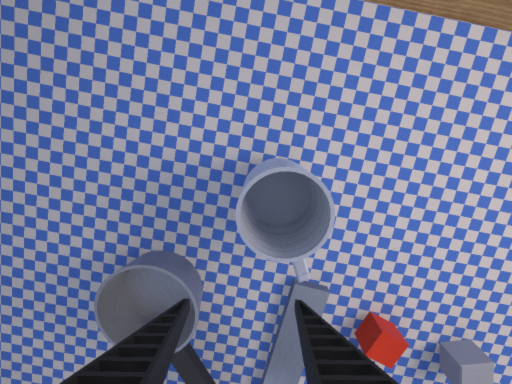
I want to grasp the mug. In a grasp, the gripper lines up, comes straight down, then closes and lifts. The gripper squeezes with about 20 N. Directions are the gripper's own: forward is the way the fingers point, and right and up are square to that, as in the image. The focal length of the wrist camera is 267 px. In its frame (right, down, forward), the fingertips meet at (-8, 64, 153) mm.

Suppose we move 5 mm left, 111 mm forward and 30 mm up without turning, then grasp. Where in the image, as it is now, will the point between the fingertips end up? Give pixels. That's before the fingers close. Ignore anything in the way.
(244, 206)

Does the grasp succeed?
Yes.

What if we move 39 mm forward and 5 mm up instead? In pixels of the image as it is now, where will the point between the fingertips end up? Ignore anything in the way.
(245, 265)

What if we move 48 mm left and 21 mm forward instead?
(171, 283)

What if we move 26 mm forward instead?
(244, 280)

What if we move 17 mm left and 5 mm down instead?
(212, 311)

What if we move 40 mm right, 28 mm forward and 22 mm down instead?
(302, 308)

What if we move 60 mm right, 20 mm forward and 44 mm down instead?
(333, 345)

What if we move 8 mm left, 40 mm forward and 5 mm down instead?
(235, 275)

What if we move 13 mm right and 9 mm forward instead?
(265, 295)
